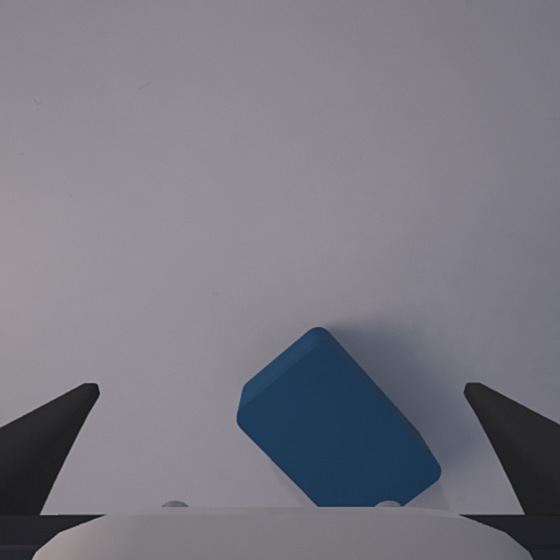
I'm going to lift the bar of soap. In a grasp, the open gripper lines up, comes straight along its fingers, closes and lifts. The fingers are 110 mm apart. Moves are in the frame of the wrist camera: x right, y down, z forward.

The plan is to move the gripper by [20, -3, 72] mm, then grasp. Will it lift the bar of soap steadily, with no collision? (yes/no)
no
